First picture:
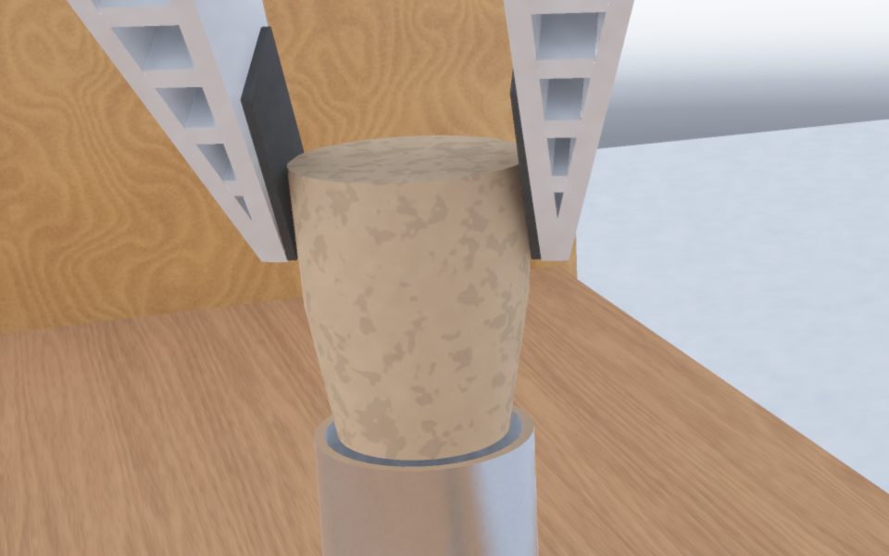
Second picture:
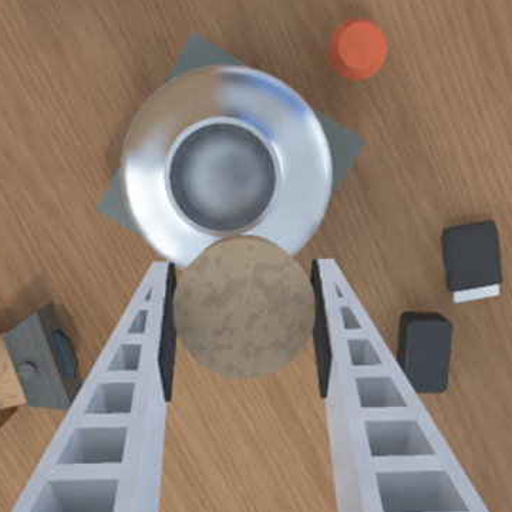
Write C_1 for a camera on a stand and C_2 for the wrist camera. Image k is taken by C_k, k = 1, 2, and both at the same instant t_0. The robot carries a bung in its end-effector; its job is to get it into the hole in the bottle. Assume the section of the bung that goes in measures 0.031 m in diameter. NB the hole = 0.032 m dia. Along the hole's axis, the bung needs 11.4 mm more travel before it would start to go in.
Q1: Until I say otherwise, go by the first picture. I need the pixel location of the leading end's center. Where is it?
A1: (423,427)

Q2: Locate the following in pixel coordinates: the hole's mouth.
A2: (423,429)

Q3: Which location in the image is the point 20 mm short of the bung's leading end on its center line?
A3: (416,291)

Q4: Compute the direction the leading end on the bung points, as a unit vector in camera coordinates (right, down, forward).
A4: [0.05, 0.96, 0.26]

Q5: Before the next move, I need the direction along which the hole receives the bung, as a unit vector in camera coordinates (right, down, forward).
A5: [0.05, 0.96, 0.26]

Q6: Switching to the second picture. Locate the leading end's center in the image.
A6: (243,280)

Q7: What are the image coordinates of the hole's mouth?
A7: (222,178)

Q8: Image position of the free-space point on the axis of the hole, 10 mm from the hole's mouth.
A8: (221,178)

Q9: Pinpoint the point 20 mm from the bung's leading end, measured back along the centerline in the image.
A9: (244,294)

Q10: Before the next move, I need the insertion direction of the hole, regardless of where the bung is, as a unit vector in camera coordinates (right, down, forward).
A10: [-0.02, -0.21, 0.98]

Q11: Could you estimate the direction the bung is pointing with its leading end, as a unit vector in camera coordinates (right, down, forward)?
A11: [-0.02, -0.20, 0.98]

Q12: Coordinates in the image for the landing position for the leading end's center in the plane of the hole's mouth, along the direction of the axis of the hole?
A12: (243,274)

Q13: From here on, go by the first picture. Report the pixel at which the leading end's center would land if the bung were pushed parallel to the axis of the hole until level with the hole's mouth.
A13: (427,503)

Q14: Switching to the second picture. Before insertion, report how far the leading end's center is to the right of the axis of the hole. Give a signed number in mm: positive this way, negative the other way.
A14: 6

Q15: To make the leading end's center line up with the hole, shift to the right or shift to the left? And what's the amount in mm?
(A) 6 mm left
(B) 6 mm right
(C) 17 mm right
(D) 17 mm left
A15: A

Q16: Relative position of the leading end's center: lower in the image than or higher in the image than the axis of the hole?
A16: lower

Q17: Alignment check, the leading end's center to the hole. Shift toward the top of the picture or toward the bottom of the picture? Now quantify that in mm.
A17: 29 mm up
